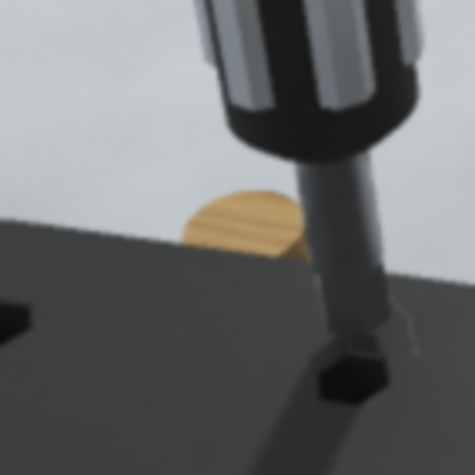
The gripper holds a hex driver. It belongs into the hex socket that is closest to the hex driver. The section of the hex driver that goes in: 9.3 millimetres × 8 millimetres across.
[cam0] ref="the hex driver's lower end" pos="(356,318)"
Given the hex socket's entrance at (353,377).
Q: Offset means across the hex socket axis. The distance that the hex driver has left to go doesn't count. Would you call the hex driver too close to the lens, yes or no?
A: No
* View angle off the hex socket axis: 48°
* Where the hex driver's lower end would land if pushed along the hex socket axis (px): (359,335)
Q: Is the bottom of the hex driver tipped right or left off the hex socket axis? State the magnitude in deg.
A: 1° left
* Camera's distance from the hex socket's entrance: 27.9 cm
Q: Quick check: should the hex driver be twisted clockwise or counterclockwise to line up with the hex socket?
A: clockwise
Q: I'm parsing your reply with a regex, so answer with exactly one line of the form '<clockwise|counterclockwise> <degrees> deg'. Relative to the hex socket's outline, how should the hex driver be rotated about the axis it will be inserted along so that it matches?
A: clockwise 6 deg
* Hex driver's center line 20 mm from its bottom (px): (337,191)
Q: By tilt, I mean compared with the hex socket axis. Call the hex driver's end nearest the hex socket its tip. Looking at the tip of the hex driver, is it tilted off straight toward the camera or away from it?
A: Toward
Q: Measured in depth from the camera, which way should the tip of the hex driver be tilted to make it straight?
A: Away from the camera
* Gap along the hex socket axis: 2.9 mm
